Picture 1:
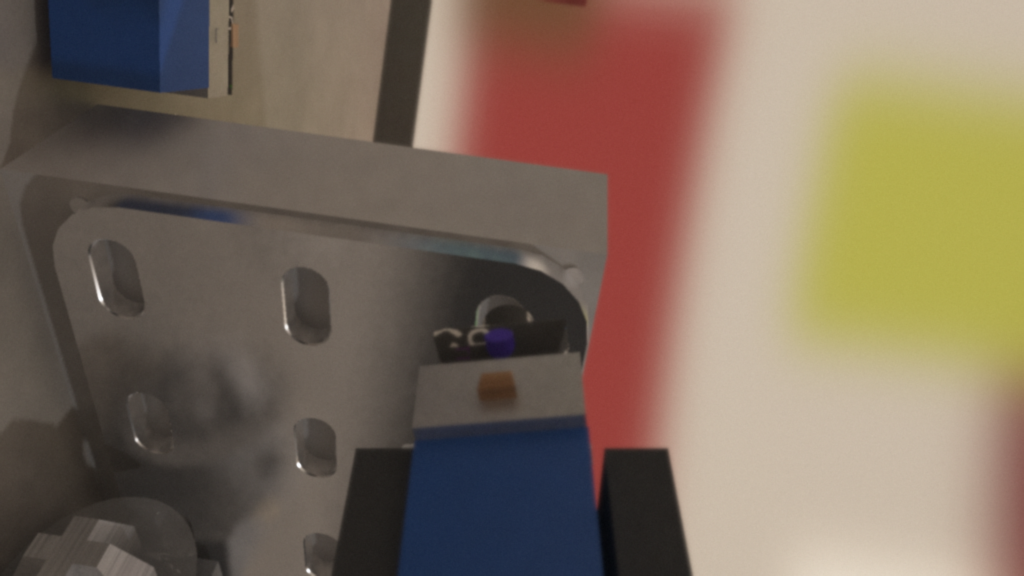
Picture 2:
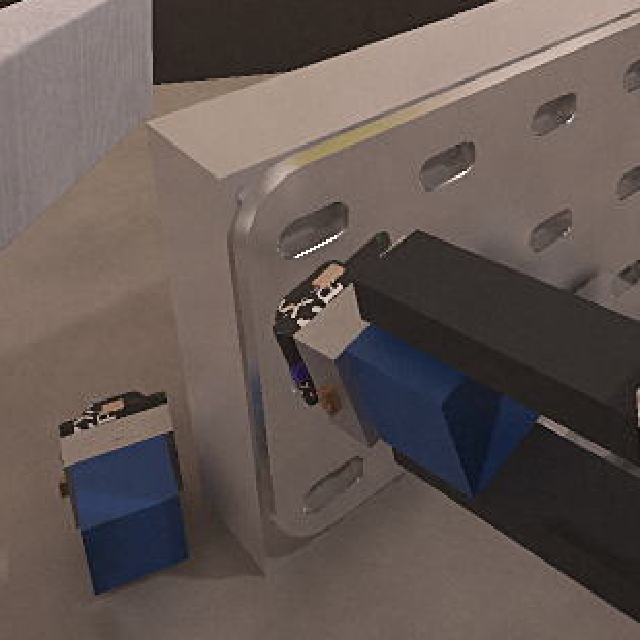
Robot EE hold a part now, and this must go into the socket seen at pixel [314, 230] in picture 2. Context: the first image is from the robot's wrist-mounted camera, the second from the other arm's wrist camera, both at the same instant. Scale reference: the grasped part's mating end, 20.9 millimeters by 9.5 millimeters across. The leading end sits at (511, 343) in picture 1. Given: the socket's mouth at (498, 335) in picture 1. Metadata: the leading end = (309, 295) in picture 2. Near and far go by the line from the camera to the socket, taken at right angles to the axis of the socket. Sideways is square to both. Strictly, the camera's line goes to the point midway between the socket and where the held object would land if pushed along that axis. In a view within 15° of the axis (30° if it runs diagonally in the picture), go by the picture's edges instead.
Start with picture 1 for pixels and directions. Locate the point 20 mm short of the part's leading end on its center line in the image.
(511, 426)

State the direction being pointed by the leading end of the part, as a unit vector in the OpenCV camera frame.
[0.00, -0.64, 0.77]

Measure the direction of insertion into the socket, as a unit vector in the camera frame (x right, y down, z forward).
[0.10, -0.56, 0.82]

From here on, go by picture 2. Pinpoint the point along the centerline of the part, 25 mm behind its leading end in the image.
(383, 335)

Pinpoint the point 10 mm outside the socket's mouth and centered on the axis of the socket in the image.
(337, 246)

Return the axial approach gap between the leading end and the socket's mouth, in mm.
25

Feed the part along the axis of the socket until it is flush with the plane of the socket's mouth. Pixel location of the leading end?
(251, 247)

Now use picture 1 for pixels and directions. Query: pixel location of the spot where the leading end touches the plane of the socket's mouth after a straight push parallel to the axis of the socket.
(523, 271)

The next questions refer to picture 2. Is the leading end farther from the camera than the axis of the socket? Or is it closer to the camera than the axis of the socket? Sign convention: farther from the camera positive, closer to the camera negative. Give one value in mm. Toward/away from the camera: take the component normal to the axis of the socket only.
-14

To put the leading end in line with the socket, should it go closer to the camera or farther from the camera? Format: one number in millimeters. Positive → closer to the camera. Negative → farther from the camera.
-14

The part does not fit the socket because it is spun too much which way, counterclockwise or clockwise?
counterclockwise

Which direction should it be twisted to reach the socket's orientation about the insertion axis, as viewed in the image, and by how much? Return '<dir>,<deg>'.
clockwise,12.6

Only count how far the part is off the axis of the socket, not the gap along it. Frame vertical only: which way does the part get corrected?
Toward the top

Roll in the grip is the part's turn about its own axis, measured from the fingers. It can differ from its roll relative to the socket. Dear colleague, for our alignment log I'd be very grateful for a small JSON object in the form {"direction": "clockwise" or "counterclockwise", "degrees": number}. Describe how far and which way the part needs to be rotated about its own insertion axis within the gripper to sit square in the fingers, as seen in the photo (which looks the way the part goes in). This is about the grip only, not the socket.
{"direction": "clockwise", "degrees": 7.1}

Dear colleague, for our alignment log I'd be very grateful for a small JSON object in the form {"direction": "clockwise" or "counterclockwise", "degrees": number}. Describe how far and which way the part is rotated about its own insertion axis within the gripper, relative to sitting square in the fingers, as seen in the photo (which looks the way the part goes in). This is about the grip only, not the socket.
{"direction": "counterclockwise", "degrees": 7.1}

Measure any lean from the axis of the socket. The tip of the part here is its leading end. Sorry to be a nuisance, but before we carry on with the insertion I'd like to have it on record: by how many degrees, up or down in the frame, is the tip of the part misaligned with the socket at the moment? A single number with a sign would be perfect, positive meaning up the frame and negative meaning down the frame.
-7.7°

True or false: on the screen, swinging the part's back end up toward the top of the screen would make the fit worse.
True
